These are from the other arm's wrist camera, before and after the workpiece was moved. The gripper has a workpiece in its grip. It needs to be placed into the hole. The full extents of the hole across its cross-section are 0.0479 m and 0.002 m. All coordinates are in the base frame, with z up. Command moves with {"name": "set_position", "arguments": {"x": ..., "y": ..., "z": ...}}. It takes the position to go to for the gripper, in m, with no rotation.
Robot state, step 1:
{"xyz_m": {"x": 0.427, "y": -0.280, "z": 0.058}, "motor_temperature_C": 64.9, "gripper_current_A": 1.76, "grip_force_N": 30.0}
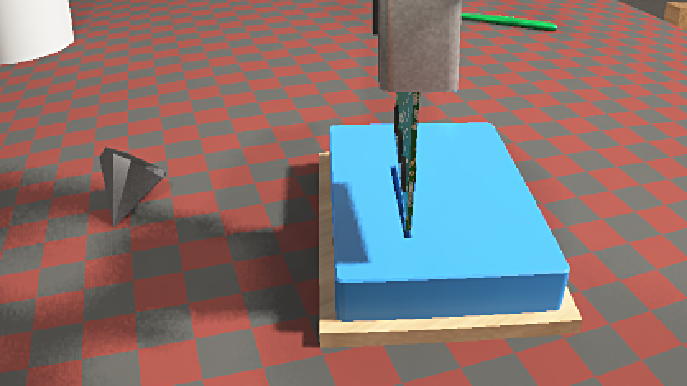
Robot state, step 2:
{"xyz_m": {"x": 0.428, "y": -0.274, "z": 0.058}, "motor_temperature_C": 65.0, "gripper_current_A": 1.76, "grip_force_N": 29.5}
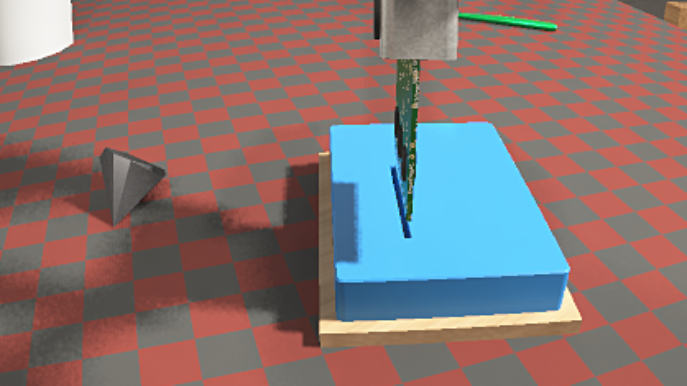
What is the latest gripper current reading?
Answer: 1.76 A
